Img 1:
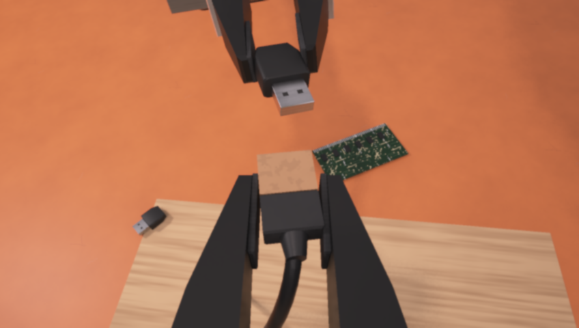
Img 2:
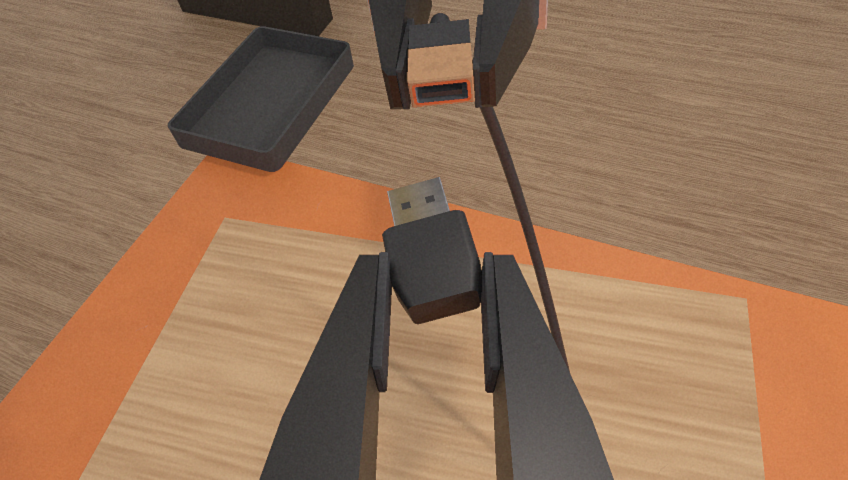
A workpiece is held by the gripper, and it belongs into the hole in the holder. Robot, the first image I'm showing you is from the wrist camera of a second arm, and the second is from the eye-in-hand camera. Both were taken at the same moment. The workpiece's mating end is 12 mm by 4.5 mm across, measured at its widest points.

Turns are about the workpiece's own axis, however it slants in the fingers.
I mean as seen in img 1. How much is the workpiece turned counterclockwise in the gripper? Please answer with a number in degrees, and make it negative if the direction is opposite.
-10
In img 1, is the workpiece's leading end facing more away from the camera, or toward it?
toward
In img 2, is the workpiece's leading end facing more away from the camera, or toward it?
away
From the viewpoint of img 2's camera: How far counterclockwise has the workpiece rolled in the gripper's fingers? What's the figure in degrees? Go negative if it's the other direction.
10
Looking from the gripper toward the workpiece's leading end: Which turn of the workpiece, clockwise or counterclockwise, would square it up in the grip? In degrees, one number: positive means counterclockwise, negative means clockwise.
-10
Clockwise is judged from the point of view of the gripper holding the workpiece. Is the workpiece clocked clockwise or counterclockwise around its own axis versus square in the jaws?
counterclockwise
